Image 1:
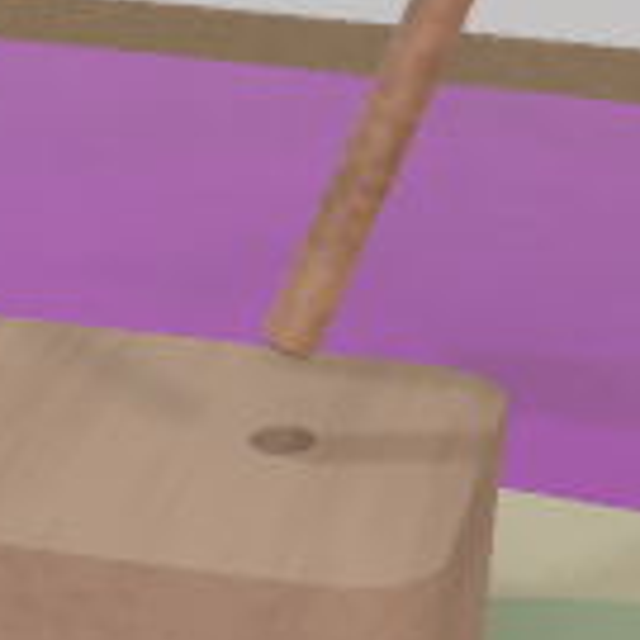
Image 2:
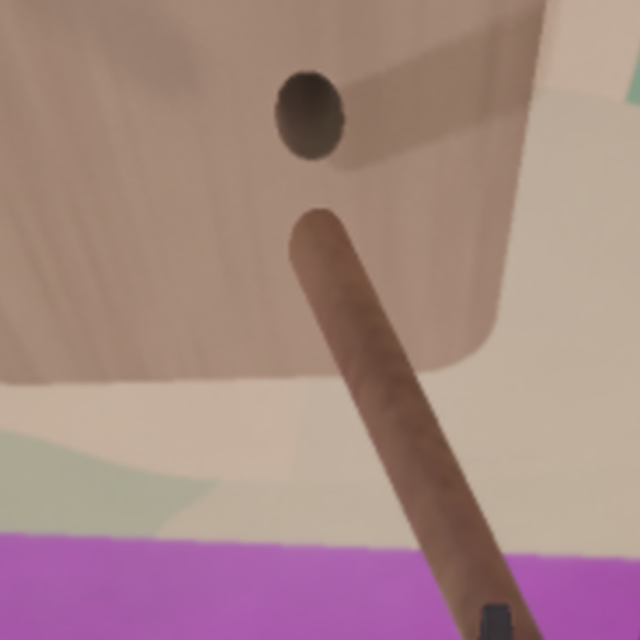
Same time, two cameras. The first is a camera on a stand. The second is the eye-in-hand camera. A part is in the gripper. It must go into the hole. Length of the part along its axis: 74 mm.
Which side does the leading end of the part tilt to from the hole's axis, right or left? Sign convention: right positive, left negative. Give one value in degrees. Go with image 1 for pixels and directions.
-19.6

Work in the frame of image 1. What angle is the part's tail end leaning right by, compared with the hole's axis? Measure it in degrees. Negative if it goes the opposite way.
19.6

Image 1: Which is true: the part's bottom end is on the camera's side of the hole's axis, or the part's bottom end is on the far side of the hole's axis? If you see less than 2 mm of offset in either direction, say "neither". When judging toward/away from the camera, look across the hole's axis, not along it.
camera's side

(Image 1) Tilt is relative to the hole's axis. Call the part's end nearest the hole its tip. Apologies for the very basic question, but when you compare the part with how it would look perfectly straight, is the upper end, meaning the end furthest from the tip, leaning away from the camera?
Yes

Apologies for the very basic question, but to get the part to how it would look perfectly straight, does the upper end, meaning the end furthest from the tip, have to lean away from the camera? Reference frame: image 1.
No
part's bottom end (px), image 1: [287, 344]
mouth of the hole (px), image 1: [282, 439]
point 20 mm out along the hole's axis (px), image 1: [294, 260]
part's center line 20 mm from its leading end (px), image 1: [364, 173]
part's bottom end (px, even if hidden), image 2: [317, 246]
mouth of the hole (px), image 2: [309, 118]
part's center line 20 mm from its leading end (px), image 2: [388, 398]
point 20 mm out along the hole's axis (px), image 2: [312, 291]
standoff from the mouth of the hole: 12 mm
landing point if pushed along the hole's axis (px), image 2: [315, 148]
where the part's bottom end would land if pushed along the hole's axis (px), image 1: [279, 450]

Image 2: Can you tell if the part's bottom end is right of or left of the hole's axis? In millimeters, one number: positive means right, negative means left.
1
